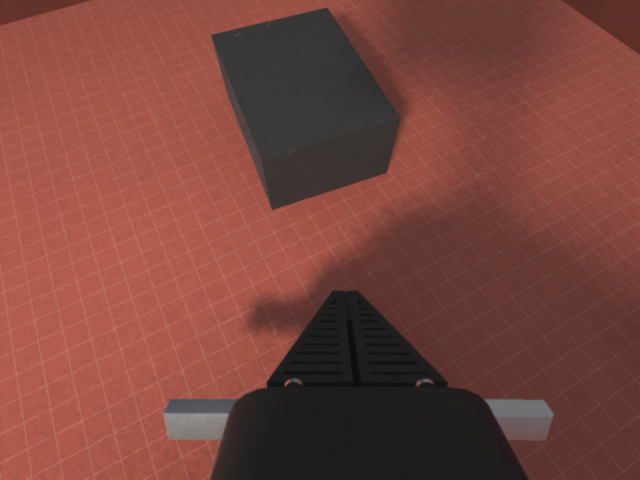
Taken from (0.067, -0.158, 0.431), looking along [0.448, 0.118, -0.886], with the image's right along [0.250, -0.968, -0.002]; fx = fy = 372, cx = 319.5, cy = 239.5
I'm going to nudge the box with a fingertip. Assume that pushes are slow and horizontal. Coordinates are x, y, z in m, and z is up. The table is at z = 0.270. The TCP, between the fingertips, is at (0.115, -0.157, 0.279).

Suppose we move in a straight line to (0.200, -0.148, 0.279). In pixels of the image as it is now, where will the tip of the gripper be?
(365, 152)

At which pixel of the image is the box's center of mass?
(300, 105)

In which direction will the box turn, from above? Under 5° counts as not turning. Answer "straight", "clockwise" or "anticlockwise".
anticlockwise

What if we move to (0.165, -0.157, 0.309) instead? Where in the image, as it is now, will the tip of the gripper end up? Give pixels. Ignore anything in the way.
(376, 170)
